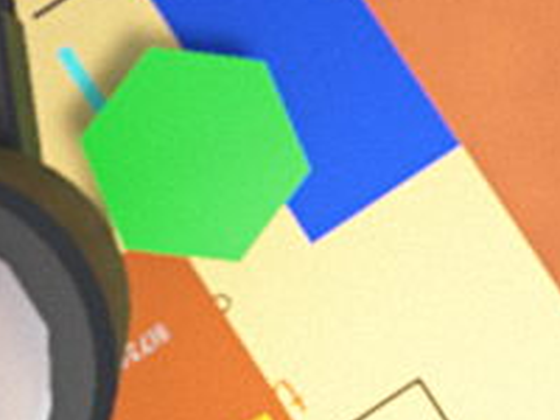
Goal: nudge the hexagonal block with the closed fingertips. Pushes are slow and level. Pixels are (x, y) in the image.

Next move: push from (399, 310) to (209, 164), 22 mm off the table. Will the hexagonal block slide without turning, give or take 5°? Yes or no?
Yes
